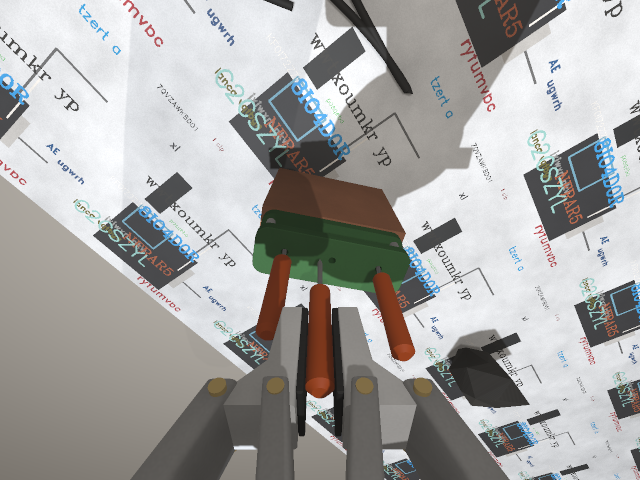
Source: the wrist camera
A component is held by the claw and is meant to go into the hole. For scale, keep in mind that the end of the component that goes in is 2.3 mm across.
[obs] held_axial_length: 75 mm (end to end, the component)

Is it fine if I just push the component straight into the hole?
No. Move the component 6 mm right and 3 mm away from the camera. Then push it straight in.
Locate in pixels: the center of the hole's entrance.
(332, 260)
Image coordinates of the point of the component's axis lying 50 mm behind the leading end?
(319, 331)
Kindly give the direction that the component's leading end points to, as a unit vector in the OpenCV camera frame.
[0.00, -0.48, 0.88]
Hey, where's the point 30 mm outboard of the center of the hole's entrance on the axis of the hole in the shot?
(334, 297)
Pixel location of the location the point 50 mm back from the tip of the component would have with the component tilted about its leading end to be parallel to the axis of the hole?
(319, 331)
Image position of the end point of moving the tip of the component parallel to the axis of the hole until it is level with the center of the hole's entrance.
(320, 256)
